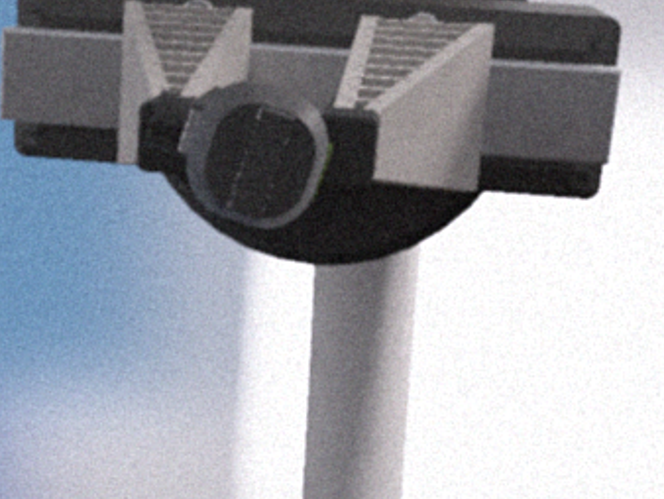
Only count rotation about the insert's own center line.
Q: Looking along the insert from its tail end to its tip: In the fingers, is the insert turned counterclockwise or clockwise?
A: counterclockwise
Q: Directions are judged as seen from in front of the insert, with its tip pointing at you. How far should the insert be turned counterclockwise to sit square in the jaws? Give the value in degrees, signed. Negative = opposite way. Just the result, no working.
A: 14
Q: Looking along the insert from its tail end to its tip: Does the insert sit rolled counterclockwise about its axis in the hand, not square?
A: yes
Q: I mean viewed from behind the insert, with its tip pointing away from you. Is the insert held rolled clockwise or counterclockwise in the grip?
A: counterclockwise
